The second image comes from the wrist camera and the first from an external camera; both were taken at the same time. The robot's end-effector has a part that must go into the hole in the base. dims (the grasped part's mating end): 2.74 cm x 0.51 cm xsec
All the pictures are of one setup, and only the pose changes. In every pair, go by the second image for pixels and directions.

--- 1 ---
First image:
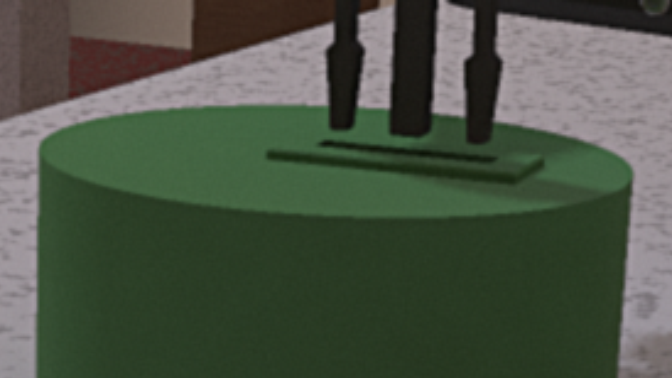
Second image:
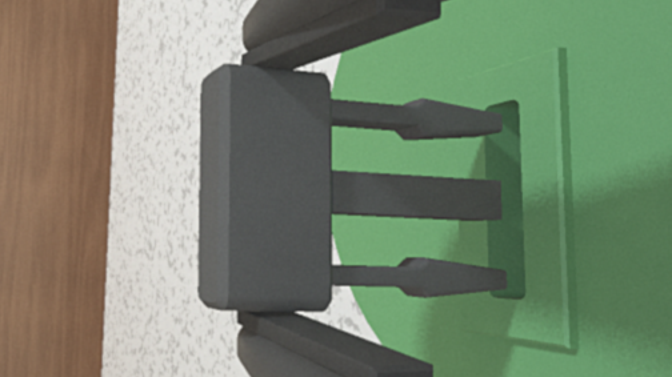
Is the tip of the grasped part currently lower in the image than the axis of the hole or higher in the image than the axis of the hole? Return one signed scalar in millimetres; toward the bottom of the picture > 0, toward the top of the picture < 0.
0
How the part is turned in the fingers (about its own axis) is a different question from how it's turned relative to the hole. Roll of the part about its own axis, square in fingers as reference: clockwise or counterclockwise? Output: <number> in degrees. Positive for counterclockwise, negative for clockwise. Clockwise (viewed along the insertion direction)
5
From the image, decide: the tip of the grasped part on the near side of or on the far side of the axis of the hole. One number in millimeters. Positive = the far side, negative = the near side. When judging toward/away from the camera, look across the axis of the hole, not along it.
0

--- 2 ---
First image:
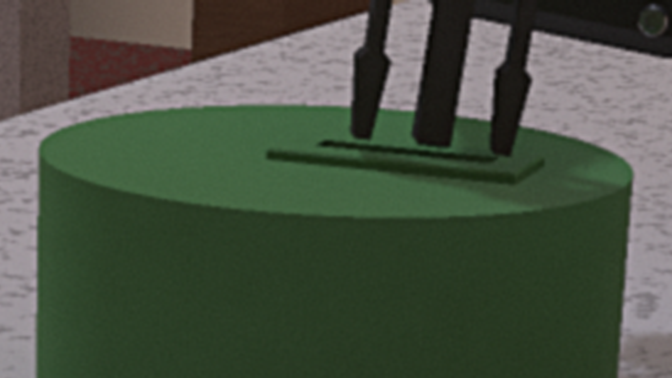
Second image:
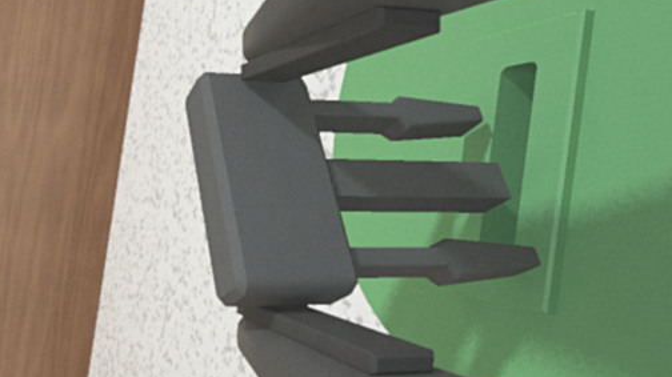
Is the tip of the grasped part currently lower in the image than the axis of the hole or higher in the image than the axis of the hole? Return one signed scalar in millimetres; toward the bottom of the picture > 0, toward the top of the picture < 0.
4
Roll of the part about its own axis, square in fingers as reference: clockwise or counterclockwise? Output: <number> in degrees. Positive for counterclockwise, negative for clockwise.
26
